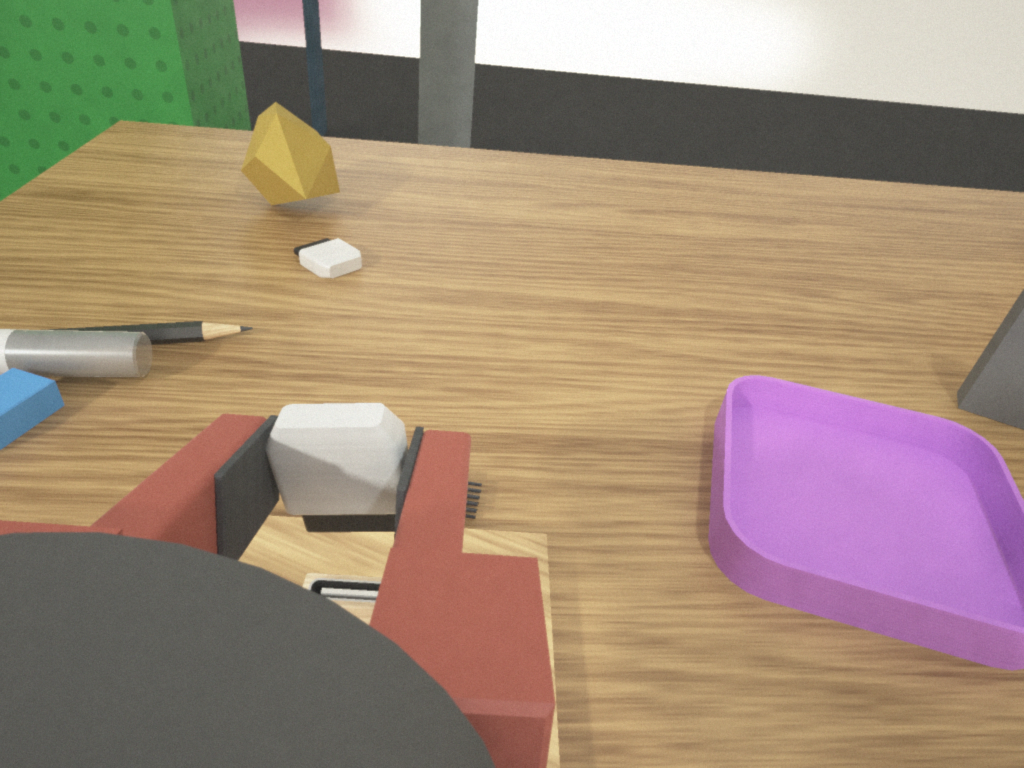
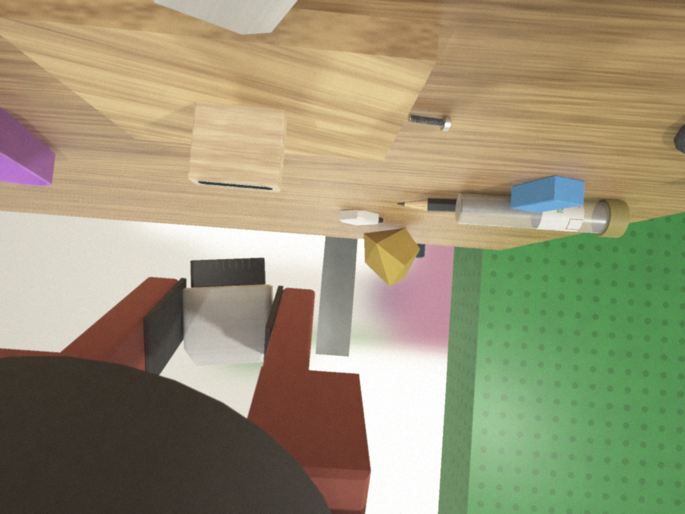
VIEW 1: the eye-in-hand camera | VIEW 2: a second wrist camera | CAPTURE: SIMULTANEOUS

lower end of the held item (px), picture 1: (357, 525)
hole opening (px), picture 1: (359, 590)
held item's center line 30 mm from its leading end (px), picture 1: (335, 436)
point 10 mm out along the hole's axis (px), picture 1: (357, 568)
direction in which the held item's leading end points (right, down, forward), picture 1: [0.03, 0.81, 0.59]
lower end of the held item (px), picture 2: (227, 259)
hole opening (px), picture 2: (235, 185)
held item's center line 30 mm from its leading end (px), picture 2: (230, 344)
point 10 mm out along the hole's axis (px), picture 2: (233, 213)
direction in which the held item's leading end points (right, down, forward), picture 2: [-0.04, -1.00, 0.05]
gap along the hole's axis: 26.4 mm
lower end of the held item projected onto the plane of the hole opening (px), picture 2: (234, 186)
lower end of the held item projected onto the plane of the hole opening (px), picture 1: (361, 588)

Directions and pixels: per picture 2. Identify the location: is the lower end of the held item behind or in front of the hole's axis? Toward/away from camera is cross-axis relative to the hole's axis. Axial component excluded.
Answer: behind

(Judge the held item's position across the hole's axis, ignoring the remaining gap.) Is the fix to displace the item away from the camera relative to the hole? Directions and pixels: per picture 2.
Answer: No

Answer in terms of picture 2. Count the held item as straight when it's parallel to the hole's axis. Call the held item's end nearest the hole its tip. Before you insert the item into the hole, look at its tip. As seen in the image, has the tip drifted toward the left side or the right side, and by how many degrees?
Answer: The left side, 7.0 degrees

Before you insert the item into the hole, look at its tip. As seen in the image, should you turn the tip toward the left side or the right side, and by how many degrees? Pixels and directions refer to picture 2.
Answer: The right side, 7.0 degrees

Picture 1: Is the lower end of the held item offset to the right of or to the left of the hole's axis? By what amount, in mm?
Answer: right, 0.6 mm

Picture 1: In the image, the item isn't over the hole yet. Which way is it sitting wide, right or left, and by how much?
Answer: Right, 0.6 mm
